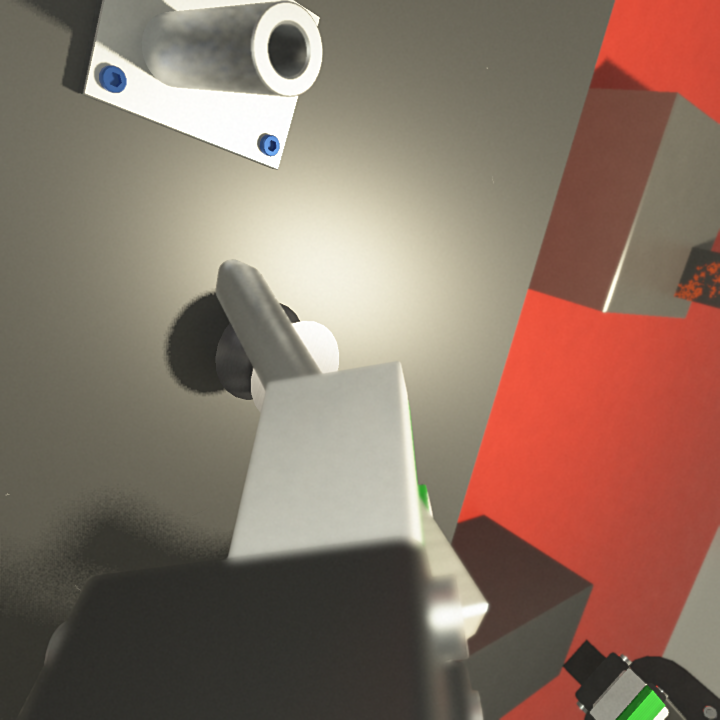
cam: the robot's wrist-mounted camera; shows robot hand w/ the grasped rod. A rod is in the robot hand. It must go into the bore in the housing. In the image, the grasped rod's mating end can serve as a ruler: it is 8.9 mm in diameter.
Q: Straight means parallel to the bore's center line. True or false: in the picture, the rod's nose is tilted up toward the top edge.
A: True
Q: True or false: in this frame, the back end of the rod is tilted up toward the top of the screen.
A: False
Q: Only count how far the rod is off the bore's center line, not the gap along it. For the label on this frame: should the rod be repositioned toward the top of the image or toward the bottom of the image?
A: Top
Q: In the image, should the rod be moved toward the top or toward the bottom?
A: Top
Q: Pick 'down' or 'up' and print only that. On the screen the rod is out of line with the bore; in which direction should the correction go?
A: up
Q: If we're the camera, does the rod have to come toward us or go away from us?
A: away from us
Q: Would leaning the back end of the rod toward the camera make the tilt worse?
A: Yes
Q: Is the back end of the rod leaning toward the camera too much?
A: Yes
